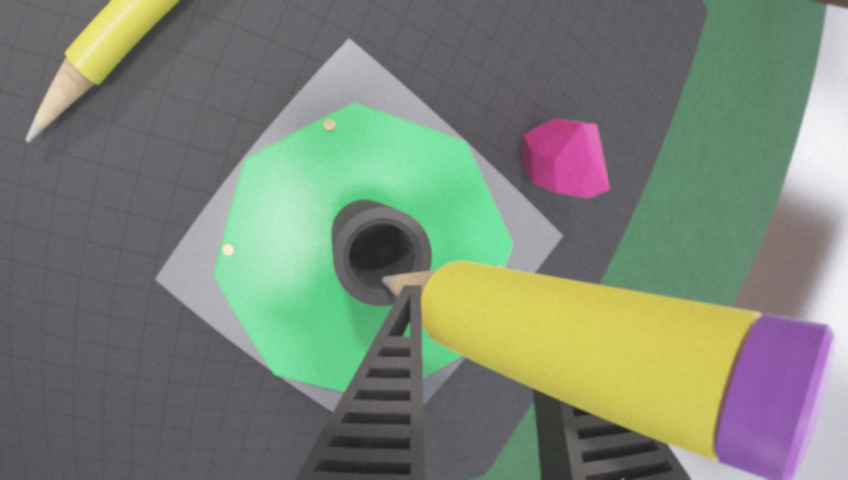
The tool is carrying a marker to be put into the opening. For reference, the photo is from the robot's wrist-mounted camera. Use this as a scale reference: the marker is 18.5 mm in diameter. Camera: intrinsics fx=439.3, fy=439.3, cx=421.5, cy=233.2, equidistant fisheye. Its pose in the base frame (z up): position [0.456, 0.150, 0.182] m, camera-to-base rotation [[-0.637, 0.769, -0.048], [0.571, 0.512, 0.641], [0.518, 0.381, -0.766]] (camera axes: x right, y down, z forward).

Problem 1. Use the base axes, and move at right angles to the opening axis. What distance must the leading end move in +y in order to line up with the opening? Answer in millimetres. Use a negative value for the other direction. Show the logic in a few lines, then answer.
Move right ≈ -0.3 mm, along [-0.65, 0.68, 0.33]
Move down in the image ≈ -5.9 mm, along [0.76, 0.59, 0.29]
y: -0.3 × 0.68 + -5.9 × 0.59 = -3.7 mm
Answer: -3.7
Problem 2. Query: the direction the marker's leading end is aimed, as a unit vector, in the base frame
[0.24, 0.23, -0.94]
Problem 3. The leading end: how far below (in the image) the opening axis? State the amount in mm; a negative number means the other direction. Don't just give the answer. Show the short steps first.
Leading end at (385, 280), opening at (383, 257)
Gap along the axis ≈ 2.1 mm
Pushed straight in, it lands at (384, 278)
Its miss has a component of 20.6 px down in the image
Scale that way ≈ 3.51 px/mm
Offset = 20.6 / 3.51 = 5.9 mm
Answer: 5.9
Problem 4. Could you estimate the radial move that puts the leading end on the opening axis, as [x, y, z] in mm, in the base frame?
[-4.3, -3.6, -1.8]
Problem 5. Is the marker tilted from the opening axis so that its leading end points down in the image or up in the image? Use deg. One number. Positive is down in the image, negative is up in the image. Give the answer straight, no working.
2
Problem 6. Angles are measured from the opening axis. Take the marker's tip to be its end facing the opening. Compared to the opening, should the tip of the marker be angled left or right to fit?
Right.
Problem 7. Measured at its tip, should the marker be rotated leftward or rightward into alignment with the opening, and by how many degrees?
Rightward, 19°
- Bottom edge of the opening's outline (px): (383, 290)
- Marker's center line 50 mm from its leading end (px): (508, 320)
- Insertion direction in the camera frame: [-0.21, -0.12, 0.97]
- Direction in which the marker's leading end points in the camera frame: [-0.51, -0.06, 0.86]
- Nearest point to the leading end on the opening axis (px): (384, 259)
